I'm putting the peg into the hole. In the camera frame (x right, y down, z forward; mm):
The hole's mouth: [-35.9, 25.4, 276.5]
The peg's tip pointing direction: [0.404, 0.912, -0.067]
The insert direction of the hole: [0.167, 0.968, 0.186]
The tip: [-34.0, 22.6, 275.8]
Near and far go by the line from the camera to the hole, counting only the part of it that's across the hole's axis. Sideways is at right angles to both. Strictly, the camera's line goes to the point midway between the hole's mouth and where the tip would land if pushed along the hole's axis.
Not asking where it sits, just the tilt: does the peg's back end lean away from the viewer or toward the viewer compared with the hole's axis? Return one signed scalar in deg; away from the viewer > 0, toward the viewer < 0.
16
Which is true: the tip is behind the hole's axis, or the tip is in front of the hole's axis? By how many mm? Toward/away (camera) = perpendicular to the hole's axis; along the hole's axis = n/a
in front, 1 mm
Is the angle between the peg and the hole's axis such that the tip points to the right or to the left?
right
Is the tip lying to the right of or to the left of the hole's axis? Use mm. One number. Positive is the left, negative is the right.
-2
